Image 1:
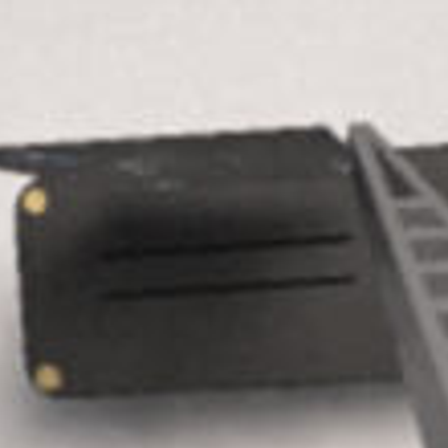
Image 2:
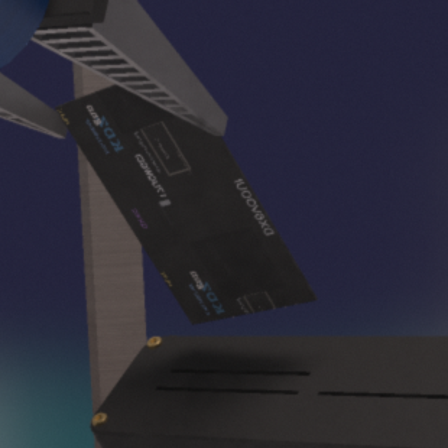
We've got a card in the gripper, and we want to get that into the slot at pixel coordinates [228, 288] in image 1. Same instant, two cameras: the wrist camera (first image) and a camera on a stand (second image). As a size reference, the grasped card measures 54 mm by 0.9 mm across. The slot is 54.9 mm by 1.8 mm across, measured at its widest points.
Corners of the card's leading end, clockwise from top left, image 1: (124, 187), (371, 175), (371, 179), (124, 191)
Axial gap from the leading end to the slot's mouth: 13.6 mm

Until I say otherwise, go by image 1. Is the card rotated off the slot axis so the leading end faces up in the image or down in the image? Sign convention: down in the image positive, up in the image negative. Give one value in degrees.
+2.9
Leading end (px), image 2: (252, 312)
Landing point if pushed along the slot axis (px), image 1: (243, 184)
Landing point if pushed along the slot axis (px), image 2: (267, 345)

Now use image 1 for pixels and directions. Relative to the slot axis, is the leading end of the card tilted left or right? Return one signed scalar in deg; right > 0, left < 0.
+11.8

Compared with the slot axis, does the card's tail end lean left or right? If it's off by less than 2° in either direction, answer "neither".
Left
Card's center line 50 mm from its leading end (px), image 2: (173, 183)
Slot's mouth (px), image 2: (224, 390)
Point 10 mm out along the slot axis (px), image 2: (213, 366)
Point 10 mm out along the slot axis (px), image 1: (227, 292)
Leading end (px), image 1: (243, 183)

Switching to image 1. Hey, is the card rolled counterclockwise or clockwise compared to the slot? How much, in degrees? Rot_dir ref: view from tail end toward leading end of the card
Clockwise, 2.1°

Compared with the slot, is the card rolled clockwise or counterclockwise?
Clockwise

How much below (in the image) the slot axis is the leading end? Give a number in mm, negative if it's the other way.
-22.5
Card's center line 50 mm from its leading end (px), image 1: (182, 164)
